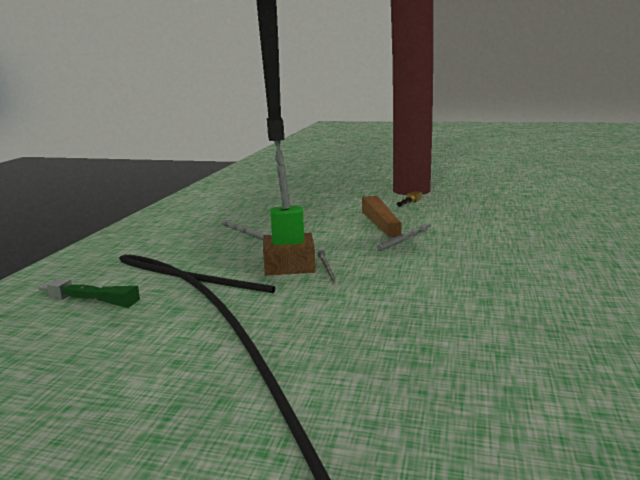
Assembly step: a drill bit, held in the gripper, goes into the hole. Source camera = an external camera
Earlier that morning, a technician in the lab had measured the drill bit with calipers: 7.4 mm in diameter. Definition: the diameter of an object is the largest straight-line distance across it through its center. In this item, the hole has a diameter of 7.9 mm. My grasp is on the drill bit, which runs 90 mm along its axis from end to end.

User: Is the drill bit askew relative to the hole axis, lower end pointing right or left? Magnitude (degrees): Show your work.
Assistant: Lower end at [286, 208]
50 mm back along its center line: [279, 154]
If it were straight, that would be at [284, 154]
The difference has a component of 4.9 px left
At about 1.12 px/mm, that's 4.9 / 1.12 = 4.4 mm
Its top leans asin(4.4 / 50) = 5° that way, so its lower end points right
So: Right, 5°
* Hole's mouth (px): [283, 209]
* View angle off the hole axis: 74°
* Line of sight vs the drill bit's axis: 80°
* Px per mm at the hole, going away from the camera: 0.3
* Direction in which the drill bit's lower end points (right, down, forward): [0.12, 0.96, 0.24]

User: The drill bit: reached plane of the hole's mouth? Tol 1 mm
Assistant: Yes
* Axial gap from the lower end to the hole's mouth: 0.5 mm
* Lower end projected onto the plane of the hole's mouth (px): [286, 209]
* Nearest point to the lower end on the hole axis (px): [283, 208]
